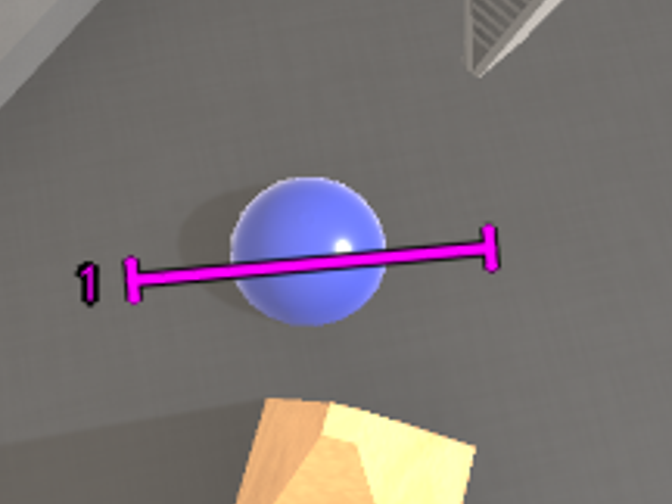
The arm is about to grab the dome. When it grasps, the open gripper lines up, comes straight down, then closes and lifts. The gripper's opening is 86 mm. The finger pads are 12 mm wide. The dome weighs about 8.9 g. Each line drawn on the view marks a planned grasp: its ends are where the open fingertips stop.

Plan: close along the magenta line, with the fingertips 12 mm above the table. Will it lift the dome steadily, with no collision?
No.
